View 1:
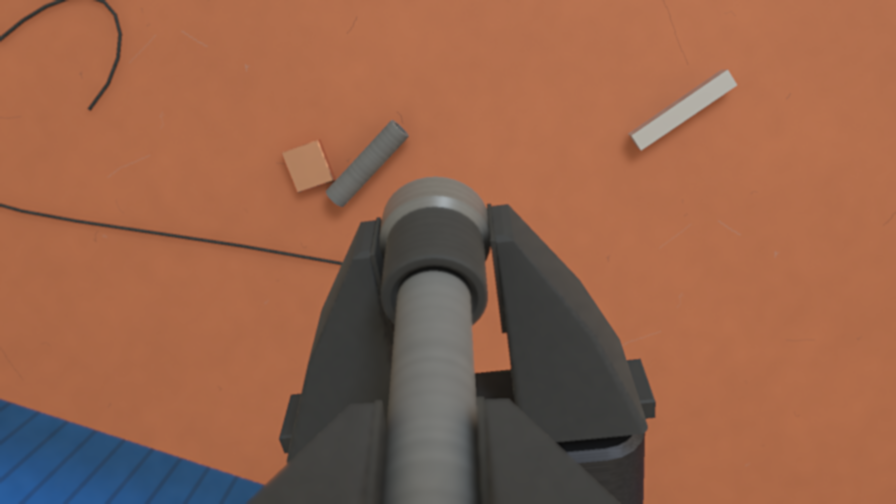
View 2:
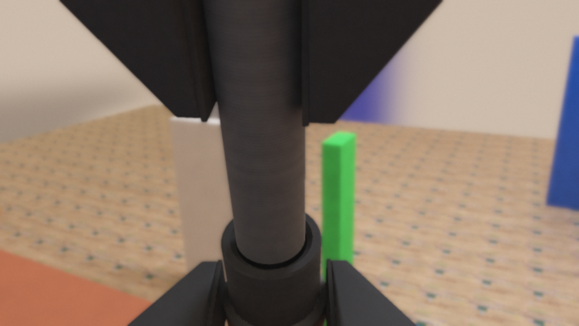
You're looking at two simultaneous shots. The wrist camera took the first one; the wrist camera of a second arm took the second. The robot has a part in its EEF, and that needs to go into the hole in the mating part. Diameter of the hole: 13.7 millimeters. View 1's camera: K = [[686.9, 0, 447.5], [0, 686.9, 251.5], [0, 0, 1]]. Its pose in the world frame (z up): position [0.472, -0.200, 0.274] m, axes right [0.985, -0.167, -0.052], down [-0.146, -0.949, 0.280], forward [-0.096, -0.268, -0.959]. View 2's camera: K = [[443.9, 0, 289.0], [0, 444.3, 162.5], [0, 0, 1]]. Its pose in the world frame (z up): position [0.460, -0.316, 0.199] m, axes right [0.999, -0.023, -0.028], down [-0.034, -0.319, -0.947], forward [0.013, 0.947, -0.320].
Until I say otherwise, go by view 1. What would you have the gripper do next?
It's lined up and straight, so push it straight in.
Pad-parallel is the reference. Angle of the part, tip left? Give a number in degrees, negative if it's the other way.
0
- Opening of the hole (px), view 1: (434, 299)
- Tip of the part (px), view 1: (433, 300)
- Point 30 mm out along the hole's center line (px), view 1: (432, 433)
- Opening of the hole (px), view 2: (271, 236)
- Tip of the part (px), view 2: (270, 236)
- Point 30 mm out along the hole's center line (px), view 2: (262, 99)
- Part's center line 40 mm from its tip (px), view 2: (257, 33)
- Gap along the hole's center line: 0.2 mm
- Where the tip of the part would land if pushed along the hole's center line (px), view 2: (270, 237)
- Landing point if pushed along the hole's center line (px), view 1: (433, 299)
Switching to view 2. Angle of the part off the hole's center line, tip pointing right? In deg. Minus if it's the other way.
0
